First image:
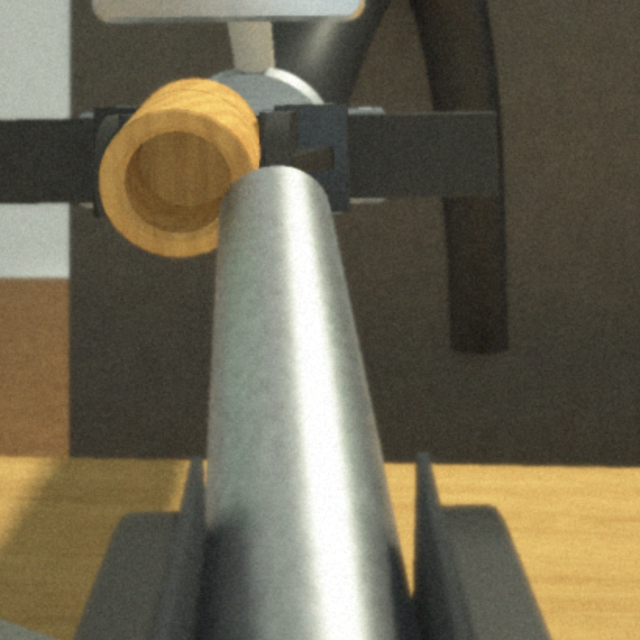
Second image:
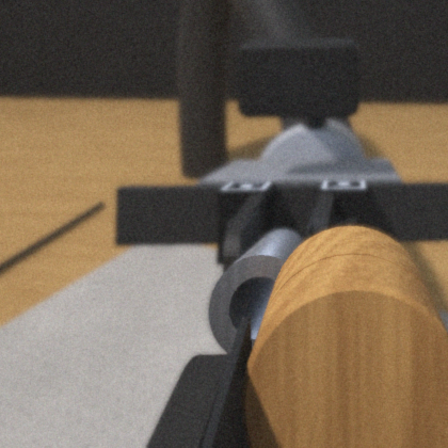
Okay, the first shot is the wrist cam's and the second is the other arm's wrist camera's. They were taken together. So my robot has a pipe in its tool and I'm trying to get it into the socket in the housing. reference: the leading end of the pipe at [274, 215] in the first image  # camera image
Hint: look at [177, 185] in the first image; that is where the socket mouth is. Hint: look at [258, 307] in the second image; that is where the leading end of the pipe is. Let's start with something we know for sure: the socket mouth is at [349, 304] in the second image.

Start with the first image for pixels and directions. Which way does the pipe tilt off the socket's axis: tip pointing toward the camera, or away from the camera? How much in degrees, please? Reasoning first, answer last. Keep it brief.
Tip at [274, 215]
50 mm back along its center line: [301, 557]
If it were straight, that would be at [262, 461]
The difference has a component of 98.1 px away from the camera
At about 11.27 px/mm, that's 98.1 / 11.27 = 8.7 mm
Its rear end leans asin(8.7 / 50) = 10° that way, so its tip points toward the camera
Answer: Toward, 10 deg

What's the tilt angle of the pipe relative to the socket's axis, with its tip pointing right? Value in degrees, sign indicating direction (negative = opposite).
-6

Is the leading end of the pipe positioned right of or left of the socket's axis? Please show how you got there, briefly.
Tip at [274, 215], socket at [177, 185]
Gap along the axis ≈ 6.2 mm
Pushed straight in, it lands at [275, 199]
Its miss has a component of 98.9 px right
Scale that way ≈ 6.68 px/mm
Offset = 98.9 / 6.68 = 14.8 mm
Answer: Right
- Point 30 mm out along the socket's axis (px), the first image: [136, 276]
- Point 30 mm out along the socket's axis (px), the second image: [346, 244]
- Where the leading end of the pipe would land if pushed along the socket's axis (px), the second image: [251, 324]
